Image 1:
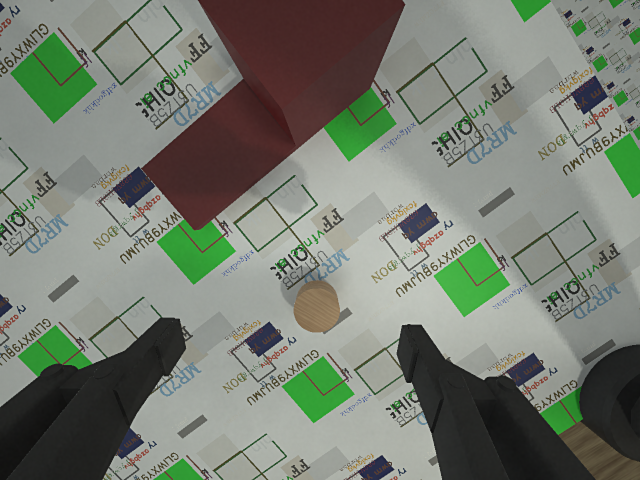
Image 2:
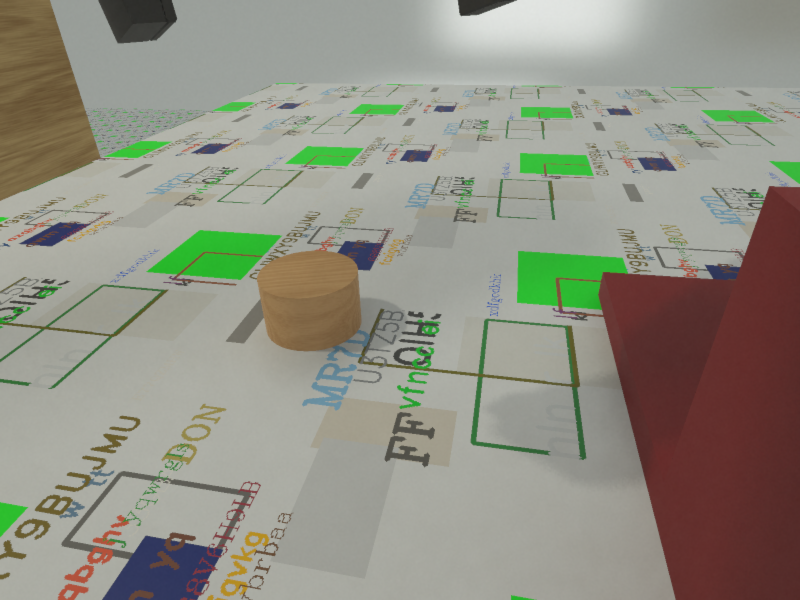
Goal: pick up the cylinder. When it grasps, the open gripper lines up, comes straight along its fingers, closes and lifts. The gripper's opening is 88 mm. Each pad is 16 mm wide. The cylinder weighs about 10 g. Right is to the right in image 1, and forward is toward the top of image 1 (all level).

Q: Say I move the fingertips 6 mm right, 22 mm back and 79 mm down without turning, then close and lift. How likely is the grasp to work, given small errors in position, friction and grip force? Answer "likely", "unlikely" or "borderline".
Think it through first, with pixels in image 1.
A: Open fingertips: (252, 308) and (372, 311)
Their height above the table: 15 mm
Way in: clear.
The fingers overlap it by 7 mm from their tips.
Width at the pads: 32 mm
Once gripped, the pads press on it head-on.
Weight: about 10 g
Center of mass: (316, 305)
The pads can hold that.
Answer: likely

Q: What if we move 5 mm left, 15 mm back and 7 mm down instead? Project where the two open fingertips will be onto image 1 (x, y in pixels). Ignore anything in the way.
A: (183, 357) and (381, 362)

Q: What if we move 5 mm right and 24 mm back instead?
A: (200, 387) and (409, 392)

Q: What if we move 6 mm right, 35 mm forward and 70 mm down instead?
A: (245, 231) and (377, 235)

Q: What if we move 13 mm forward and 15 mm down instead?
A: (199, 291) and (389, 297)

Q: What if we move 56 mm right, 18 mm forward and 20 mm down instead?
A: (321, 276) and (504, 281)

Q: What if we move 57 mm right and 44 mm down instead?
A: (322, 296) and (472, 300)

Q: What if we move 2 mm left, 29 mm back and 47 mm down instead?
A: (225, 340) and (369, 343)
